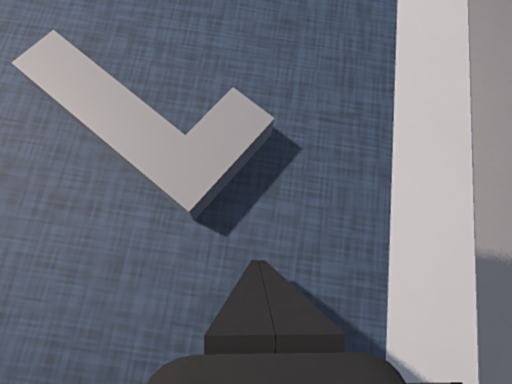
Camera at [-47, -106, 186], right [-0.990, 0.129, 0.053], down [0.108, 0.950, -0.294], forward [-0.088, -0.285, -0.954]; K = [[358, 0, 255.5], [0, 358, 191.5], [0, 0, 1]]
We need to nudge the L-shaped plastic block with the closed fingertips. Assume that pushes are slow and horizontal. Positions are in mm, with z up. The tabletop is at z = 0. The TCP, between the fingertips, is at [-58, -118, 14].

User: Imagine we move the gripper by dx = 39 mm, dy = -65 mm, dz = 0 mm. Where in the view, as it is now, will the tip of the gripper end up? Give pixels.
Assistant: [167, 154]

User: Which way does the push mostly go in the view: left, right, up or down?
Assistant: up

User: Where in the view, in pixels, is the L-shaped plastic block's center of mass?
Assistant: [147, 126]

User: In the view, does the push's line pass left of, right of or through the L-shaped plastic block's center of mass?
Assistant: Through it

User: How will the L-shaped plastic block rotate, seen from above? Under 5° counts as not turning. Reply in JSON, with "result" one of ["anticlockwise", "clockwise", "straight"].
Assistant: {"result": "straight"}

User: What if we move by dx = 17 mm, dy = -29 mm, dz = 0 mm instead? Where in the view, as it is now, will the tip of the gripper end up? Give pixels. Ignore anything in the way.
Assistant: [216, 218]

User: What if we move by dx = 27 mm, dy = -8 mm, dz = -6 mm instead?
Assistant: [199, 264]
